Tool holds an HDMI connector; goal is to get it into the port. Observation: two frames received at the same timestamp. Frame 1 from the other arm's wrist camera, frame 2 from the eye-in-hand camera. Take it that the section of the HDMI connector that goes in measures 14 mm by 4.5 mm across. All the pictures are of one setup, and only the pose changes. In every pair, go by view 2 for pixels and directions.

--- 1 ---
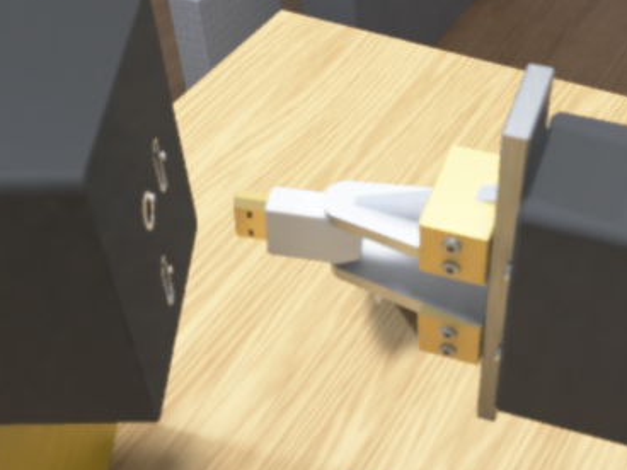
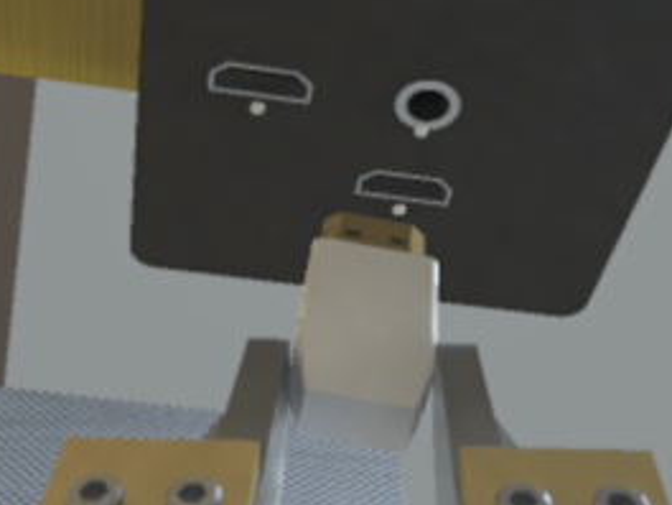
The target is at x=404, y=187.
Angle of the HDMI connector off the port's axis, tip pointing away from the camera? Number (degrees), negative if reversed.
9

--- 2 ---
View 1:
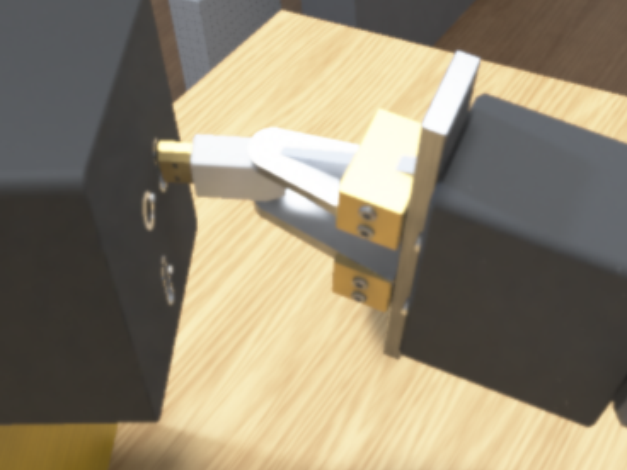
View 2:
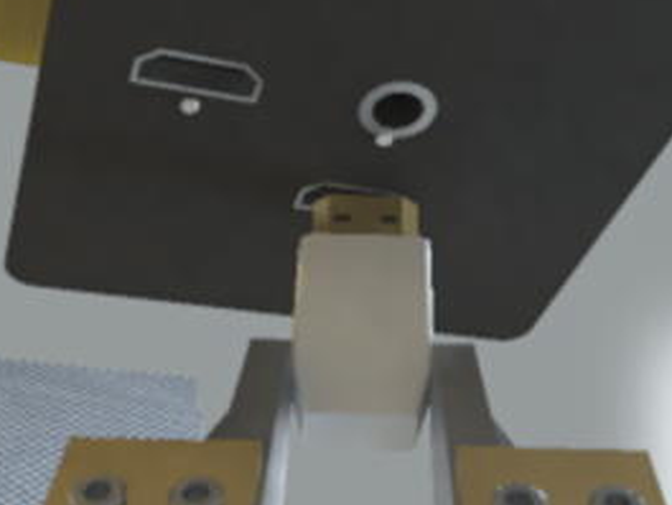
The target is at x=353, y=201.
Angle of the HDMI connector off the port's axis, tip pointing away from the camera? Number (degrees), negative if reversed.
2

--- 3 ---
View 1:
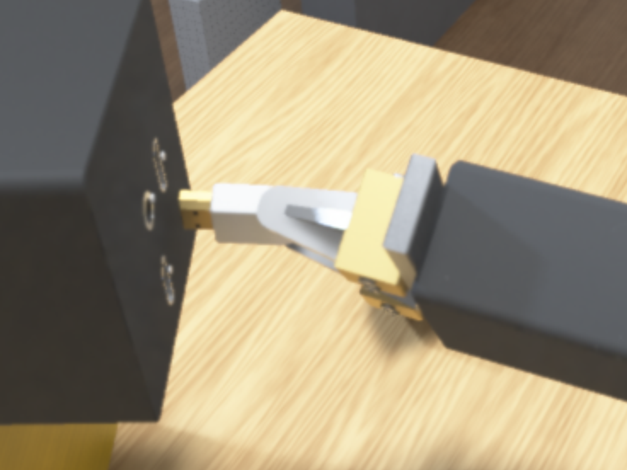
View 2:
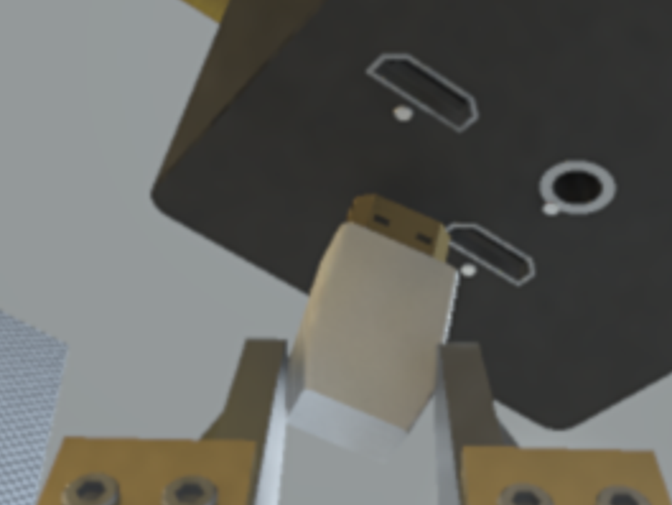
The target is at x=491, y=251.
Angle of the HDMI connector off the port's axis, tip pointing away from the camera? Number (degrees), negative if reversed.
3
